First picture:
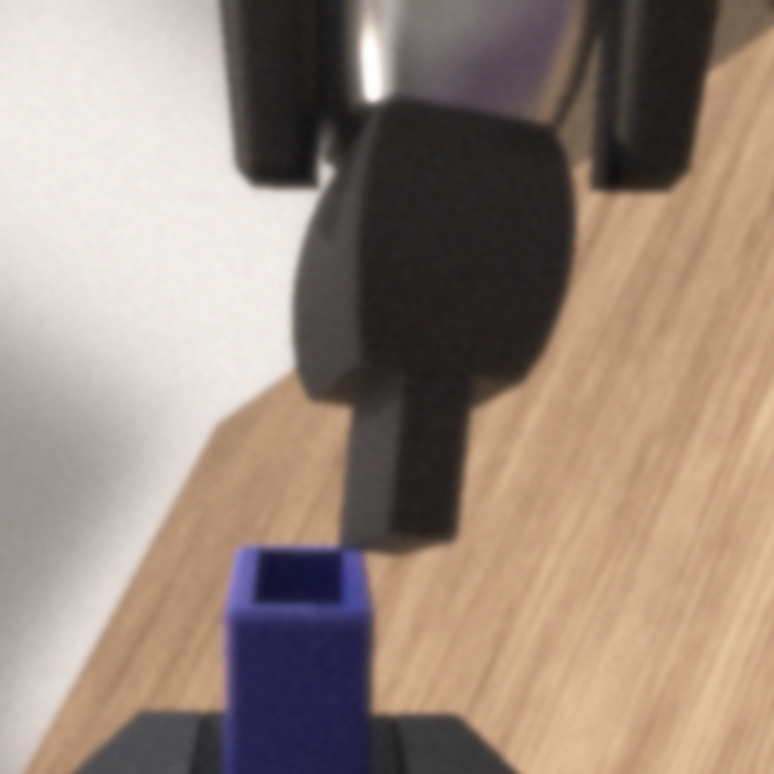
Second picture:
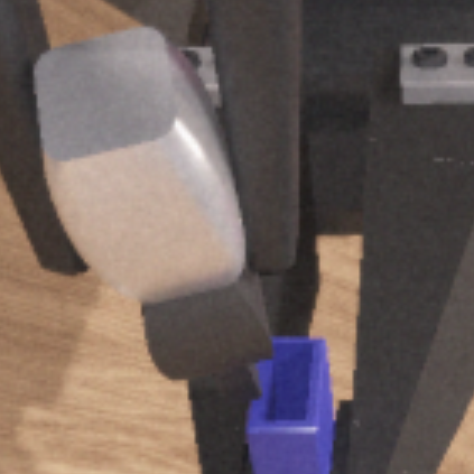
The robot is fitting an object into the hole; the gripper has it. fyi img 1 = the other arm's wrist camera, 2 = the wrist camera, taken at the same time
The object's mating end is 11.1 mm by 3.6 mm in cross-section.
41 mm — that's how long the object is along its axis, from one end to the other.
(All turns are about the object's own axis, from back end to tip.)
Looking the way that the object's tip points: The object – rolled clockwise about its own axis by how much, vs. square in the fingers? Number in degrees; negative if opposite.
-13
